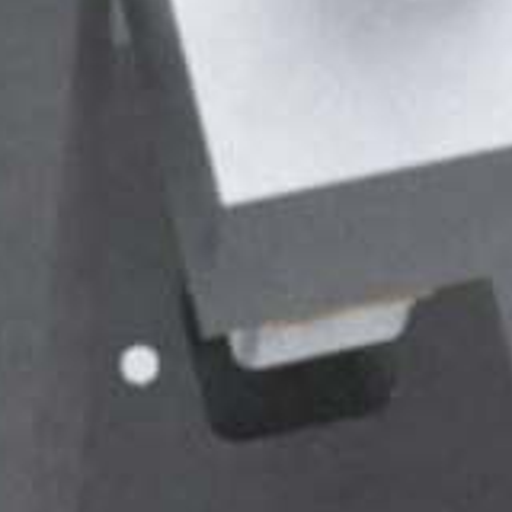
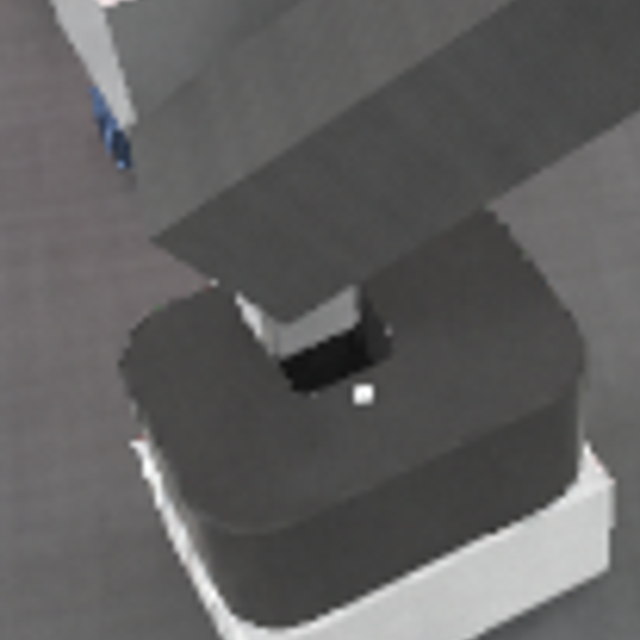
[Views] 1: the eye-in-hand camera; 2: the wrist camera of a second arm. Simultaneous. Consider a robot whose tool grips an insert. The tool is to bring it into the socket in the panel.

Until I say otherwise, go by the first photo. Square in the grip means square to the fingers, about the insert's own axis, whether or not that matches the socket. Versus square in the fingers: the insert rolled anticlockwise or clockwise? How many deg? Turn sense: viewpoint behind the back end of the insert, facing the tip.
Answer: Anticlockwise, 14°
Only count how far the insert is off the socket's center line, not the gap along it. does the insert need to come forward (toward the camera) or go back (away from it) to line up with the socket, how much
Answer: forward, 2.4 mm
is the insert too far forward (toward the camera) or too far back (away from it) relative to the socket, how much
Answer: too far back, 2.4 mm
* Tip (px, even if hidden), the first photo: [302, 272]
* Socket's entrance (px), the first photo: [287, 333]
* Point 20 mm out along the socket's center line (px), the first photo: [314, 218]
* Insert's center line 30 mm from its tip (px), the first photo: [354, 68]
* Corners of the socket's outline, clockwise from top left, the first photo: [169, 262], [356, 222], [406, 405], [214, 449]
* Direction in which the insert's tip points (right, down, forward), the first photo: [-0.07, 0.42, 0.90]
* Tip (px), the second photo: [297, 309]
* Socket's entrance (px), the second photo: [326, 335]
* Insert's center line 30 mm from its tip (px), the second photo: [252, 85]
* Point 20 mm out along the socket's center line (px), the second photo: [301, 201]
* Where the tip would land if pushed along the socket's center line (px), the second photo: [302, 336]
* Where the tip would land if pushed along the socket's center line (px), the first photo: [296, 295]
